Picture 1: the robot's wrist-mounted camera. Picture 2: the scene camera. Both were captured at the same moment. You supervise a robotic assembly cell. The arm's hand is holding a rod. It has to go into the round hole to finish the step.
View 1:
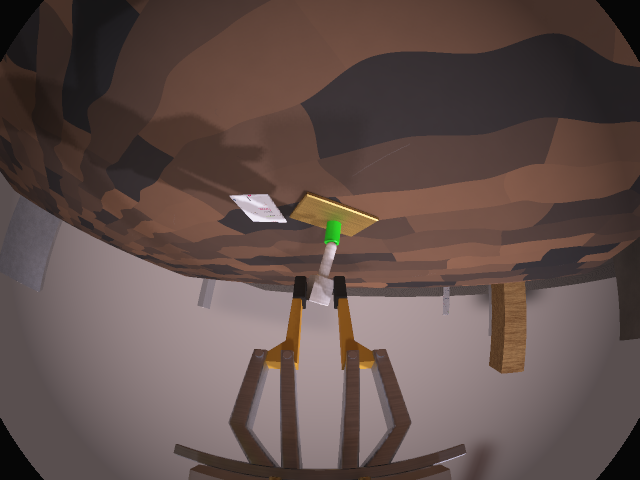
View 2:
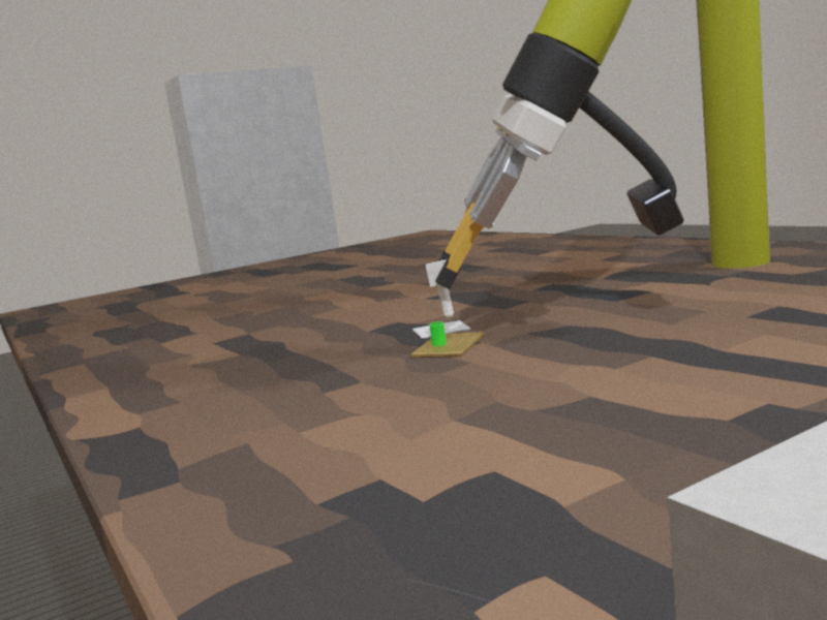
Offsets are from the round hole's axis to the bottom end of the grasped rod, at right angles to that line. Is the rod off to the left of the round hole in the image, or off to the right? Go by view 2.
It's off to the right.

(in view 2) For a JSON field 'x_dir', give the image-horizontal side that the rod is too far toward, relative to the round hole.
right

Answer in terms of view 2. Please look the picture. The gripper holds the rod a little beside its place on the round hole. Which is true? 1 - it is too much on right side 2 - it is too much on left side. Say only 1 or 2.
1

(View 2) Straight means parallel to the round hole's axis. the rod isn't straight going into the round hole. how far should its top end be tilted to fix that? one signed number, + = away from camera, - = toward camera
-8°

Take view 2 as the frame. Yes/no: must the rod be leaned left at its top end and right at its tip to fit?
no
